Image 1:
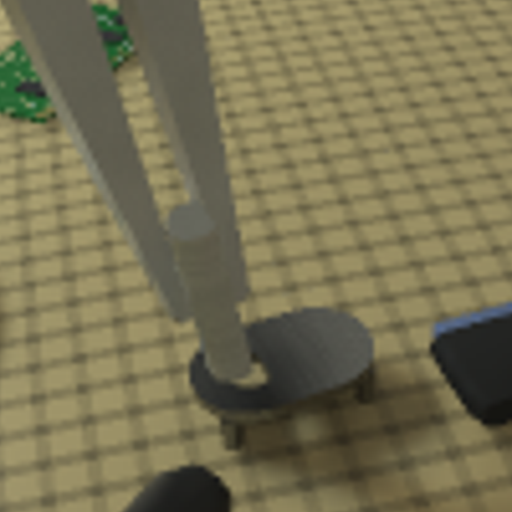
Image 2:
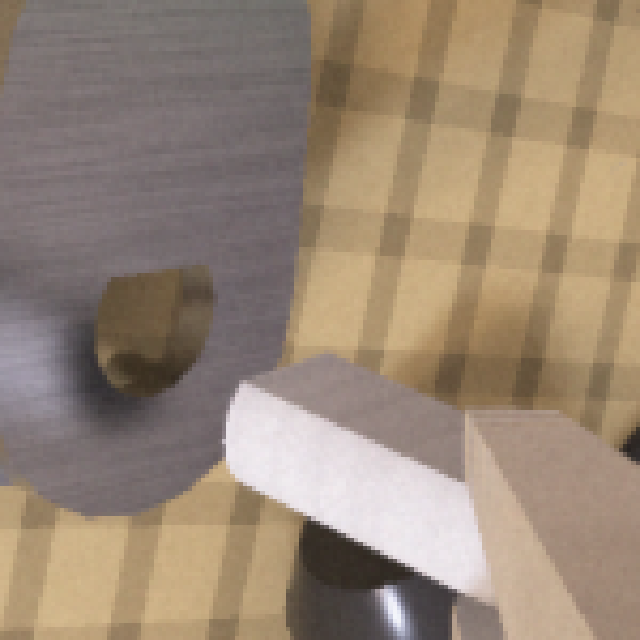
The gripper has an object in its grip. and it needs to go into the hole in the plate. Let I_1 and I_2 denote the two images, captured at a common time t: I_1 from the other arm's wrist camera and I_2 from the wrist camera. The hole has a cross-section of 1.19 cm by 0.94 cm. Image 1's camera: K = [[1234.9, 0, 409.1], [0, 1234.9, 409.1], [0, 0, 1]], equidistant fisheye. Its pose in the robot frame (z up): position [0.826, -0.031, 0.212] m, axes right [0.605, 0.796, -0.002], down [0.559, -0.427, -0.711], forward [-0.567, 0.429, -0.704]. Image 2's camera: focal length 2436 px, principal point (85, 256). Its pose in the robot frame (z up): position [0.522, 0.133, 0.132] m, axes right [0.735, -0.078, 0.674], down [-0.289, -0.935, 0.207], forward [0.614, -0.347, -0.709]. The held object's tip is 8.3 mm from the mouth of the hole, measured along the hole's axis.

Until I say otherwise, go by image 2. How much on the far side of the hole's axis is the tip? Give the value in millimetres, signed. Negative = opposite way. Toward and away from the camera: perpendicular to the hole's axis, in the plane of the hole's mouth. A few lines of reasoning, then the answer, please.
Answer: Image 2: tip at (279, 409), hole at (156, 317)
Image 1: tip at (233, 362), hole at (250, 369)
Let g be the gap along the axis, d the offset away from image 2's camera, and s the offset downward in image 2
s ≈ 3.4 mm
In image 2 it looks 10.3 mm out along the axis: 0.73 g + 0.68 d - 0.01 s = 10.3
In image 1 it looks 2.1 mm out along the axis: 0.74 g - 0.67 d + 0.05 s = 2.1
Solving: g = 8.3 mm, d = 6.3 mm
So: +6.3

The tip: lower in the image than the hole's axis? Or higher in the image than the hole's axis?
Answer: Lower

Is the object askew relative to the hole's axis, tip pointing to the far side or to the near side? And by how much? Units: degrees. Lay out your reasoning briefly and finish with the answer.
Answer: If it were straight, the object would be seen about 50° from end-on
It's seen about 57° from end-on
Its back end leans 57 - 50 = 7° to the far side, so its tip points to the near side
So: 7 deg to the near side

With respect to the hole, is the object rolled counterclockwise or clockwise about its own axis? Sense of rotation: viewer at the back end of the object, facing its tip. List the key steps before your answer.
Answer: Across its tip, its midline runs from (270, 467) to (288, 350)
Matched to the hole, that would run from (268, 468) to (290, 349)
So it's rolled about 4° counterclockwise
So: Counterclockwise

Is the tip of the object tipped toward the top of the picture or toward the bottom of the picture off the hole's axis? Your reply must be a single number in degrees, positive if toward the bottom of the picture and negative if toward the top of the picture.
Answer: -5

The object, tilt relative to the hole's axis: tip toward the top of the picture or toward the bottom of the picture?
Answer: Up
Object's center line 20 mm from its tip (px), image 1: (216, 303)
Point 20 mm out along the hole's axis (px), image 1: (243, 305)
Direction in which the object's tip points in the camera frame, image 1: [0.08, 0.62, 0.78]
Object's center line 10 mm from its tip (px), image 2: (391, 461)
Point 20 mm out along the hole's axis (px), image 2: (367, 385)
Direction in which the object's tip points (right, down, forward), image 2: [-0.71, -0.32, 0.62]
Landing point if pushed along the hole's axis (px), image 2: (196, 380)
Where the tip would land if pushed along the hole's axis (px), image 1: (236, 388)

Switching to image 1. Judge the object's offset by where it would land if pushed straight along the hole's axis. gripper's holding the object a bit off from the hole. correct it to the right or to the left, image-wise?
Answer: to the right

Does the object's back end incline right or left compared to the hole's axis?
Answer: Left
